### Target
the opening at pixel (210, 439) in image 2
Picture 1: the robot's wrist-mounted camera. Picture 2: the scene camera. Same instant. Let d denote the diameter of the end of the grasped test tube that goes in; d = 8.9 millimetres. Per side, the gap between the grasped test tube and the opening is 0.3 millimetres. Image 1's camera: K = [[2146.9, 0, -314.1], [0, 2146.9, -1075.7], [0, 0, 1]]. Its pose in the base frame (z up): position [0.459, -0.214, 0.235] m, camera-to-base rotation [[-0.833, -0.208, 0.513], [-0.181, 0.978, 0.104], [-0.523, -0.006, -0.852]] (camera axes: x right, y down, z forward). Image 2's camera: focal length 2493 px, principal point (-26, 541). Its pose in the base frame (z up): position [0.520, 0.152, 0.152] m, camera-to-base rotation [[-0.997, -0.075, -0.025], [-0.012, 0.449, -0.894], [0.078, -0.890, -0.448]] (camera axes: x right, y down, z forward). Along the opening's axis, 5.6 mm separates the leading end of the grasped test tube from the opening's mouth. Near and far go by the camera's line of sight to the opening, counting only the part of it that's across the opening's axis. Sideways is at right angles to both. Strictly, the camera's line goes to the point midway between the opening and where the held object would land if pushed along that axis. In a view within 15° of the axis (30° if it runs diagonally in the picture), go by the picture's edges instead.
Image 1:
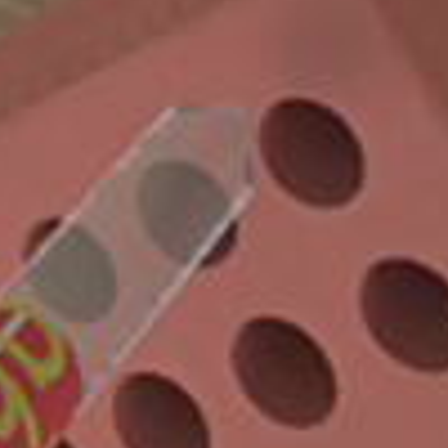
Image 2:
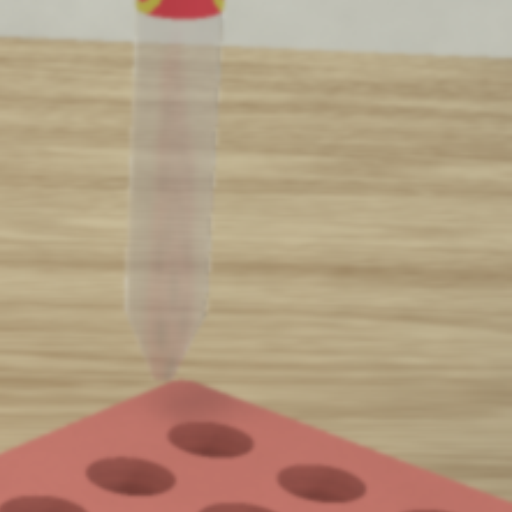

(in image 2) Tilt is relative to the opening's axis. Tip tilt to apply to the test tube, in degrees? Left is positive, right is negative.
+3.9°
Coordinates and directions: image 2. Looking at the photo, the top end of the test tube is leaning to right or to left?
left
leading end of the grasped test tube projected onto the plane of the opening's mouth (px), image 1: (256, 89)
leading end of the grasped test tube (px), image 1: (237, 118)
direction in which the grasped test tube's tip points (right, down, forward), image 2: [-0.01, 0.89, 0.46]
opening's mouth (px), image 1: (311, 153)
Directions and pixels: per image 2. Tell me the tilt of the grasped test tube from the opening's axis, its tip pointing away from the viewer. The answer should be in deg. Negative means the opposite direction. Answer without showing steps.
0.9
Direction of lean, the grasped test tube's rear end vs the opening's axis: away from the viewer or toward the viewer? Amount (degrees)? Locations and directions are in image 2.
toward, 0.9 degrees
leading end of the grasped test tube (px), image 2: (162, 377)
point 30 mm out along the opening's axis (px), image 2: (245, 177)
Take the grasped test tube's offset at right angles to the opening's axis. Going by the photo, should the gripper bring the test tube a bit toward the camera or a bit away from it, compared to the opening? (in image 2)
A bit toward the camera, 2.5 mm.
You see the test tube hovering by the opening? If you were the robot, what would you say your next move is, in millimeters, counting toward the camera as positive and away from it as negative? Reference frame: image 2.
+2.5 mm
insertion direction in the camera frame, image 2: [-0.08, 0.89, 0.45]
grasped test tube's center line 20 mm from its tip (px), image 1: (144, 227)
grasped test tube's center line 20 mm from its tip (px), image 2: (170, 203)
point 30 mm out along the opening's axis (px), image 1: (204, 340)
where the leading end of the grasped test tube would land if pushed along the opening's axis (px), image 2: (156, 423)
